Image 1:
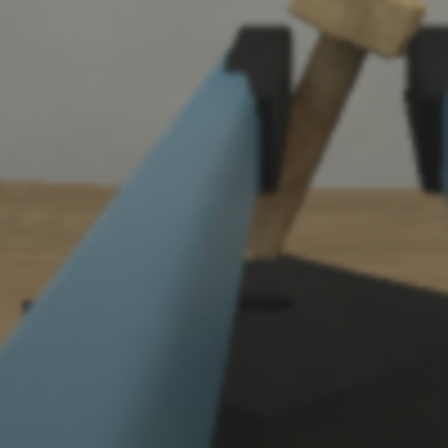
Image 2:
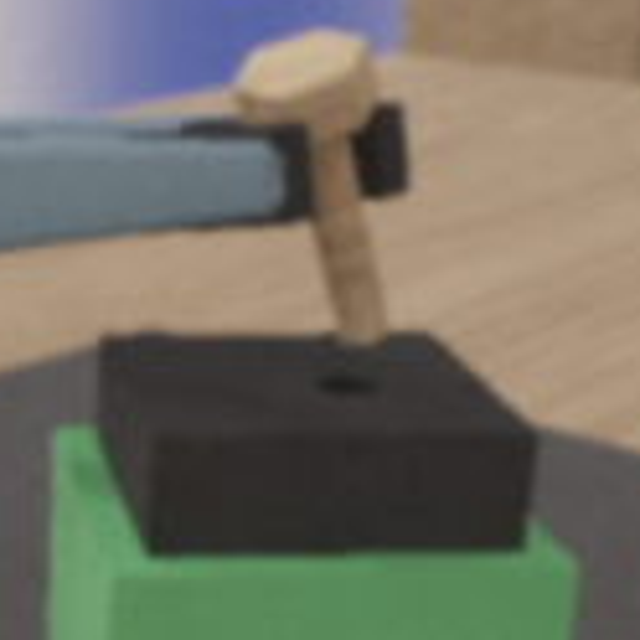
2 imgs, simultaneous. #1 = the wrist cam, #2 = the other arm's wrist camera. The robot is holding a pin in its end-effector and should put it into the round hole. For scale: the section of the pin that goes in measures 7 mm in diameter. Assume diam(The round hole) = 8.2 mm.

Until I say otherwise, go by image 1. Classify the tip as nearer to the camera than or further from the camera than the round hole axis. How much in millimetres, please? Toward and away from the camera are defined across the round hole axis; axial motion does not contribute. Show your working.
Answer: Image 1: tip at [255, 245], round hole at [263, 302]
Image 2: tip at [364, 329], round hole at [346, 384]
Let g be the gap along the axis, d the offset away from image 1's camera, and s the offset to the right in image 1
s ≈ -1.0 mm
In image 1 it looks 7.8 mm out along the axis: 0.95 g + 0.3 d = 7.8
In image 2 it looks 1.7 mm across the axis (right is positive): 0.9 d - 0.43 s = 1.7
Solving: g = 7.8 mm, d = 1.4 mm
Final answer: Further, 1.4 mm
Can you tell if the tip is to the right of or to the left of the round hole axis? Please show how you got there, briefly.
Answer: Tip at [255, 245], round hole at [263, 302]
Gap along the axis ≈ 7.7 mm
Pushed straight in, it lands at [256, 299]
Its miss has a component of 7.0 px to the left
Scale that way ≈ 7.31 px/mm
Offset = 7.0 / 7.31 = 1.0 mm
Final answer: Left
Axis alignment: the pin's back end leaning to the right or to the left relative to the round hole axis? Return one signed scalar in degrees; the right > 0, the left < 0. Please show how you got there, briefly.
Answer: Tip at [255, 245]
30 mm back along its center line: [341, 48]
If it were straight, that would be at [254, 28]
The difference has a component of 86.8 px to the right
At about 7.52 px/mm, that's 86.8 / 7.52 = 11.5 mm
Its back end leans asin(11.5 / 30) = 23° that way, so its tip points to the left
Final answer: 23
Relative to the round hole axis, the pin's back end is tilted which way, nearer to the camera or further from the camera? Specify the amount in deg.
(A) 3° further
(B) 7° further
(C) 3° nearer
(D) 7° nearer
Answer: D
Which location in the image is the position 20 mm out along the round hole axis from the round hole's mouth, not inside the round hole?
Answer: [261, 160]
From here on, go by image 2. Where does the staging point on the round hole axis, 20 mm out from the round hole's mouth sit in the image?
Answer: [359, 238]
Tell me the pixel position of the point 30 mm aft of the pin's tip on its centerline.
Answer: [316, 130]
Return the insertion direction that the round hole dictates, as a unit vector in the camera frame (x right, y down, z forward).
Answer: [-0.03, 0.93, 0.36]
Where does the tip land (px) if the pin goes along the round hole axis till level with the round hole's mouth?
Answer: [359, 384]
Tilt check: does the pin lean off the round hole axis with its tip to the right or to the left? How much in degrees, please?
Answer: Right, 16°
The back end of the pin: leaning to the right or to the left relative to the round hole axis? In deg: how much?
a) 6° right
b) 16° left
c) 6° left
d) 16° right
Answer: b
